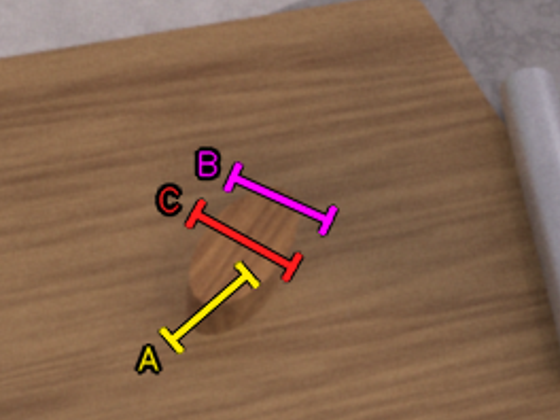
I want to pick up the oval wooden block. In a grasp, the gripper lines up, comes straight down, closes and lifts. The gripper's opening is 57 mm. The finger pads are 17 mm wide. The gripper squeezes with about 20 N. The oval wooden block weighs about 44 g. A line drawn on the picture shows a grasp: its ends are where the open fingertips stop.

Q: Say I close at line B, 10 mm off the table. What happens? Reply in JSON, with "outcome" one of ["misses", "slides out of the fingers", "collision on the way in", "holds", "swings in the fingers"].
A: {"outcome": "slides out of the fingers"}
